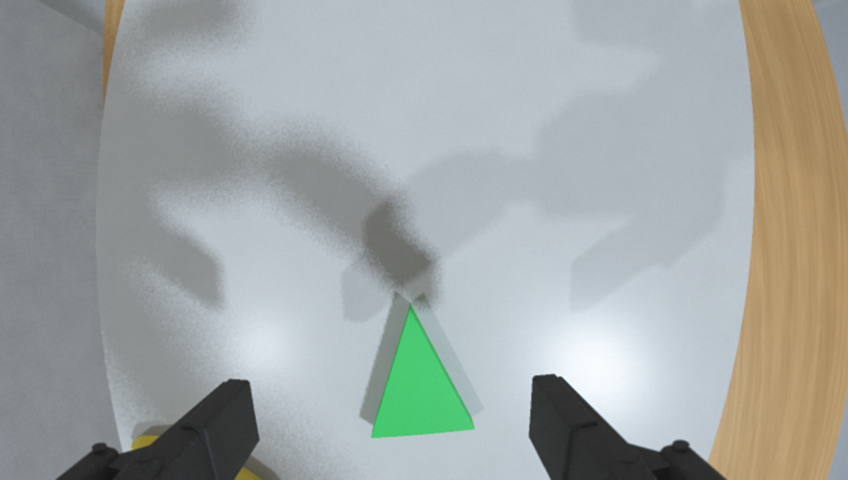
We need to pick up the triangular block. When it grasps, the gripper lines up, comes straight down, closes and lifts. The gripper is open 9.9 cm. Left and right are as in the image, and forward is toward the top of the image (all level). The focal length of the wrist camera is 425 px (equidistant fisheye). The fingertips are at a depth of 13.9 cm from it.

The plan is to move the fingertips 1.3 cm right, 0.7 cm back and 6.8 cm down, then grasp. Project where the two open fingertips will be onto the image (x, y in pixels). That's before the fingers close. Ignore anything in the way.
(326, 367) and (519, 361)

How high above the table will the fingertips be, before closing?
0.8 cm

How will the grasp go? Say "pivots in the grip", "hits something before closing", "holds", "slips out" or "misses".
holds
